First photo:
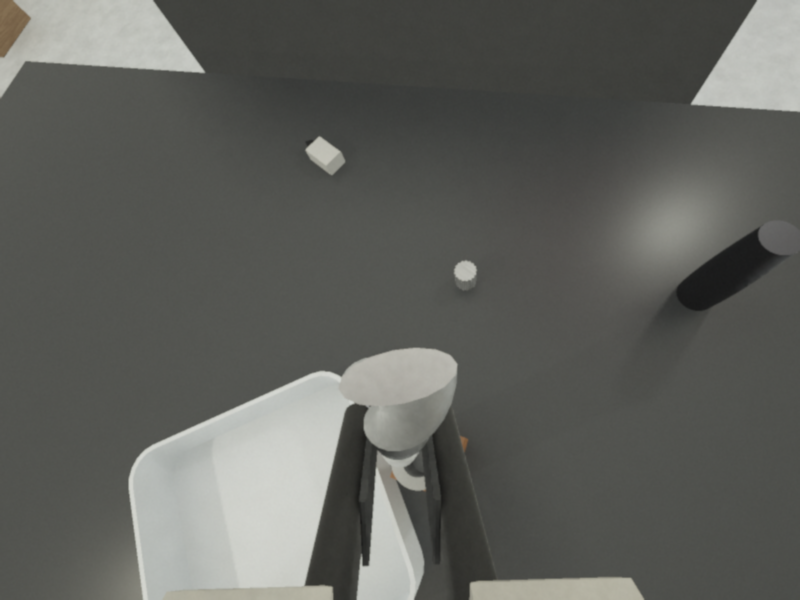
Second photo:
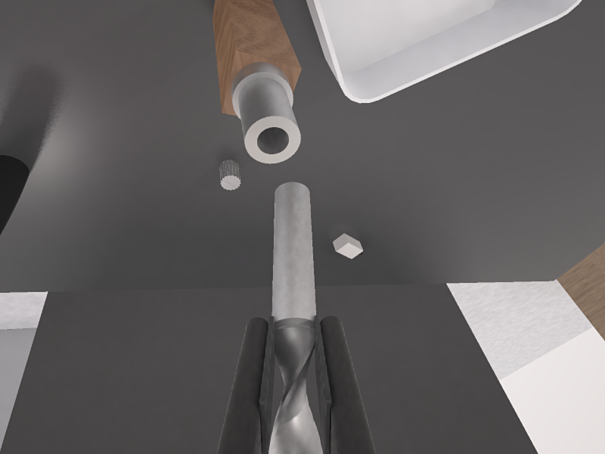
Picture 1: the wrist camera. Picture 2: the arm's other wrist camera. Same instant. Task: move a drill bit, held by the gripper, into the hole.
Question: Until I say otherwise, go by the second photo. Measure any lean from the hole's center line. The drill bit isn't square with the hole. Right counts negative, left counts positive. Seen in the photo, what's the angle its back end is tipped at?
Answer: 10°
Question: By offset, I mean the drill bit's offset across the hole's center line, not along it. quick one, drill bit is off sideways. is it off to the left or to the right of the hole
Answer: to the right
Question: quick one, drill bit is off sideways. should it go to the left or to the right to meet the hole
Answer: to the left
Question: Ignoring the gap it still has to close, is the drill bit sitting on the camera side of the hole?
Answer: No
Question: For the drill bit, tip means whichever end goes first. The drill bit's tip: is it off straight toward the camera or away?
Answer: Toward, by 3°.
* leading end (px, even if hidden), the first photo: (399, 448)
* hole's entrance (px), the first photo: (417, 460)
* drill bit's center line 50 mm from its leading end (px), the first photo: (399, 430)
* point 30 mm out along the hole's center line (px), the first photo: (402, 465)
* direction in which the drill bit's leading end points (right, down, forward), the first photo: [-0.01, 0.40, 0.92]
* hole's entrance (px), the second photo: (273, 141)
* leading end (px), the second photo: (292, 191)
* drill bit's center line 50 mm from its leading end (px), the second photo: (294, 370)
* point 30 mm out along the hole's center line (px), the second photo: (289, 208)
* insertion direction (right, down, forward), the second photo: [-0.19, -0.74, 0.64]
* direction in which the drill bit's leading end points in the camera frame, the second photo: [-0.02, -0.80, 0.60]
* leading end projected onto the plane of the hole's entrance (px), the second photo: (281, 150)
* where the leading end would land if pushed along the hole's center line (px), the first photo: (409, 447)
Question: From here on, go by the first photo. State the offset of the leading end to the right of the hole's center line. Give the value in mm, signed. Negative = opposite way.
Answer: -2.6
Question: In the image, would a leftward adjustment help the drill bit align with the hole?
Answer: No
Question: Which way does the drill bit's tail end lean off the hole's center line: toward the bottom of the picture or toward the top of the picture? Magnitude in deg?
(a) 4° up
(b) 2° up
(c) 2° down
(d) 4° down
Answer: a
